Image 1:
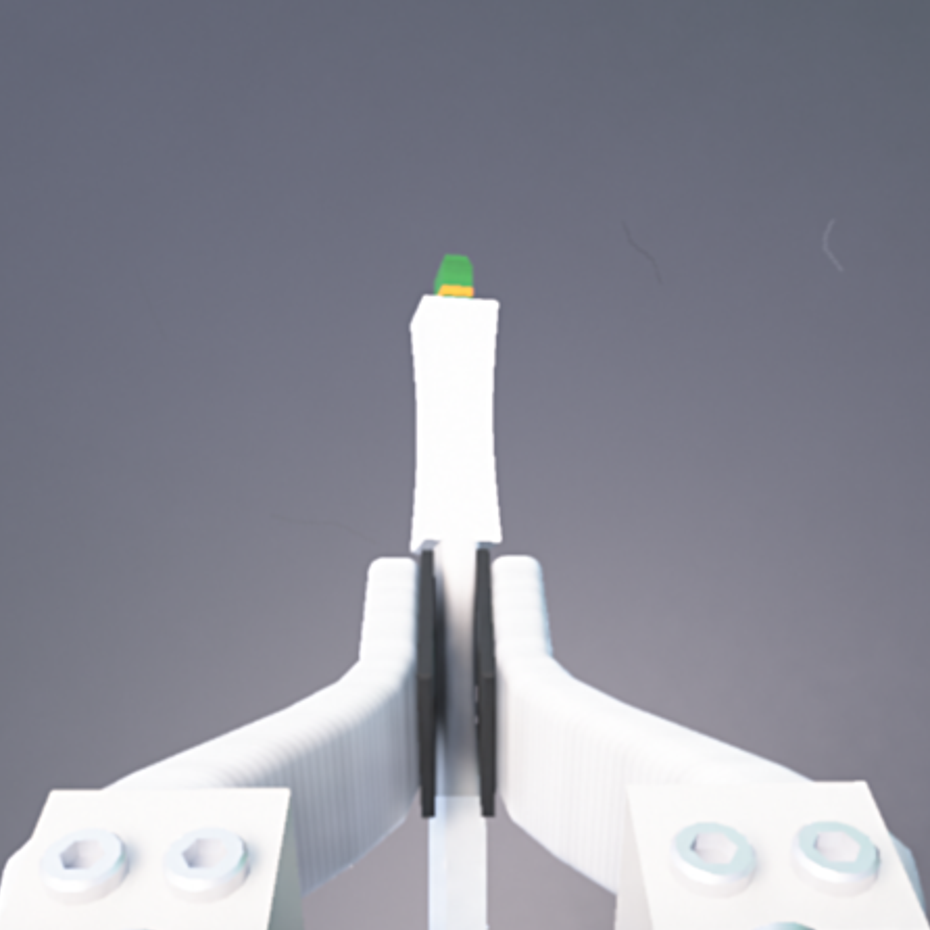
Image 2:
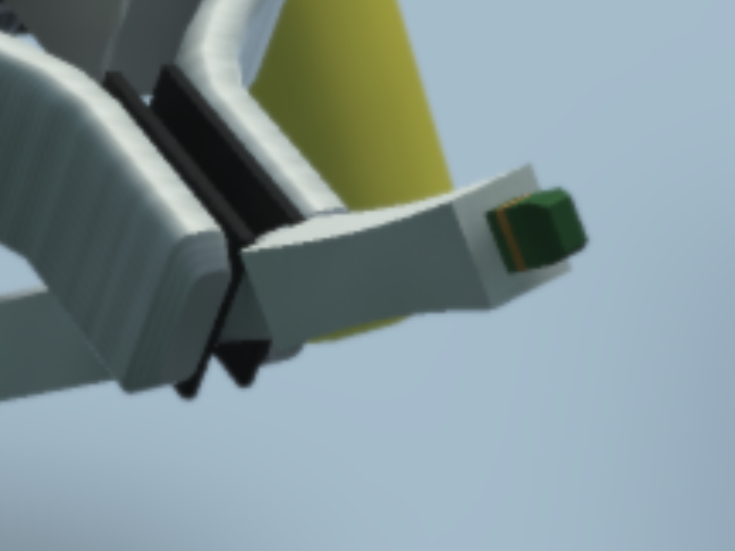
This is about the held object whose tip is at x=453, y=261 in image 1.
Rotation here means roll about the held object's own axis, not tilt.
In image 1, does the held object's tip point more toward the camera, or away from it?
away
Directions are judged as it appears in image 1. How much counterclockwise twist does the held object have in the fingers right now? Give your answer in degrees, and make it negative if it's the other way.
-12
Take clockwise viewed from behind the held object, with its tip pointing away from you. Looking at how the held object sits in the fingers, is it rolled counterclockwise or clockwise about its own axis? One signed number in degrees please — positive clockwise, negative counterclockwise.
12
